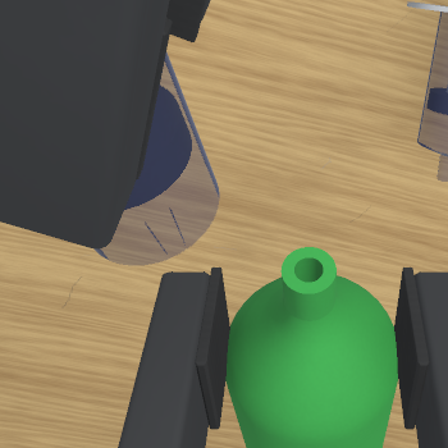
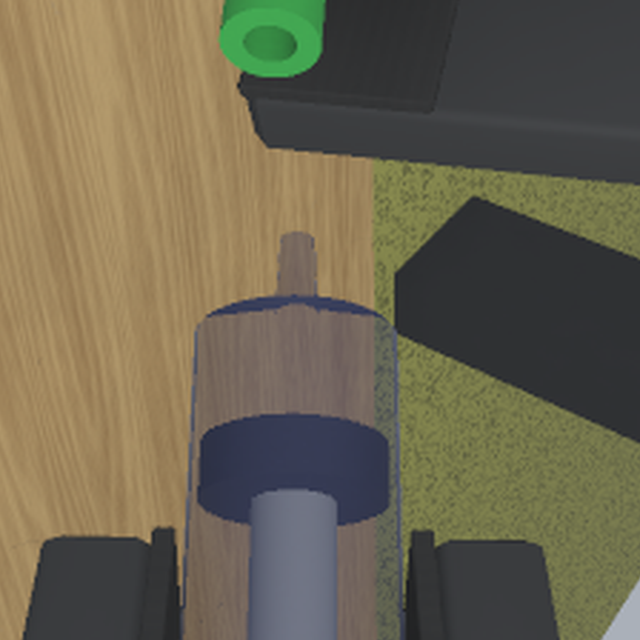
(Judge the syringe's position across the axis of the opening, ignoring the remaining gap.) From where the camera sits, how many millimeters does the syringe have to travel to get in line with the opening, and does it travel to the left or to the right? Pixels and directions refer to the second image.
5 mm, to the left
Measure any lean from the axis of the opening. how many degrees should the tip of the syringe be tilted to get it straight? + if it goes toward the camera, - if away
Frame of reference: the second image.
-5.0°
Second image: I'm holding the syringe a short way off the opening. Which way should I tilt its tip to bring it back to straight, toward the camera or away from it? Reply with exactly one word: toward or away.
away
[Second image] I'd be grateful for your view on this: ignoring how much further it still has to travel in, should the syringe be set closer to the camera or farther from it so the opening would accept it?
closer
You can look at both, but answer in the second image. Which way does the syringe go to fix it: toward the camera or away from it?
Toward the camera, 23 mm.
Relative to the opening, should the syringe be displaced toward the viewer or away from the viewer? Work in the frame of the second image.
Toward the viewer
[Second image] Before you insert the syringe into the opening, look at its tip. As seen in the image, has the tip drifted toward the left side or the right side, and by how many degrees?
The left side, 3.7 degrees
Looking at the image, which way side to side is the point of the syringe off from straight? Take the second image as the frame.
Left
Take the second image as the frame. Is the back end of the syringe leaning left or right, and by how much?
Right, 3.7°
